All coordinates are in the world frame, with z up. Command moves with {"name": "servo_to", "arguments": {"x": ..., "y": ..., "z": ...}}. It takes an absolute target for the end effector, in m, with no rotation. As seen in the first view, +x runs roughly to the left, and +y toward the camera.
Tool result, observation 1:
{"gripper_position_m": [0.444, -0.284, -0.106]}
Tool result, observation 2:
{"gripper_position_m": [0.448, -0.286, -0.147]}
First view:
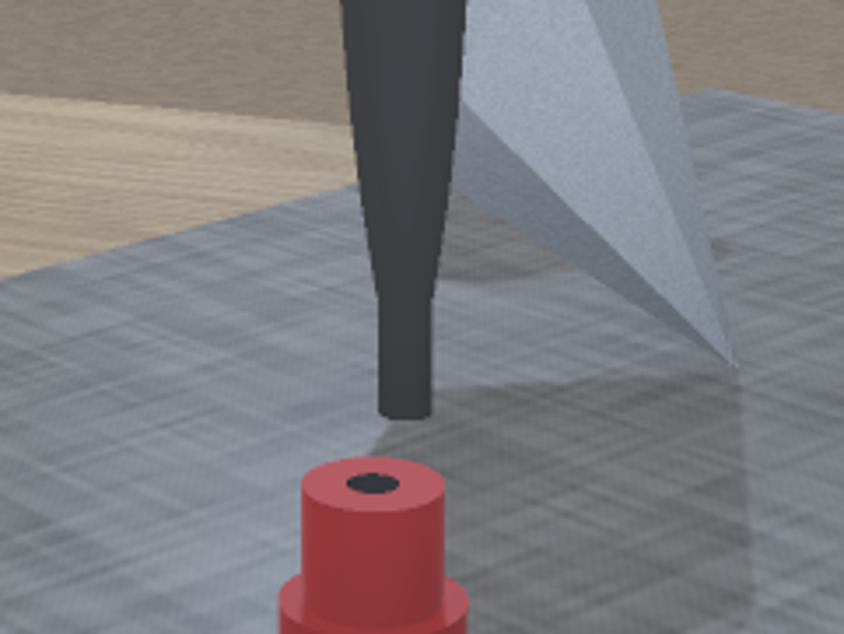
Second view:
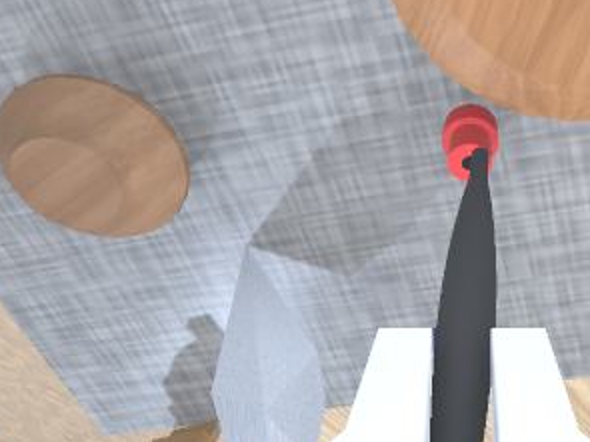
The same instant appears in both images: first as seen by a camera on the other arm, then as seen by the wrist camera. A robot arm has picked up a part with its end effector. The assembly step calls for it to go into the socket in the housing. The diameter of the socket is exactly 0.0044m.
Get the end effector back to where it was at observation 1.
{"name": "servo_to", "arguments": {"x": 0.444, "y": -0.284, "z": -0.106}}
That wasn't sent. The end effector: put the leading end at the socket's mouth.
{"name": "servo_to", "arguments": {"x": 0.449, "y": -0.295, "z": -0.157}}
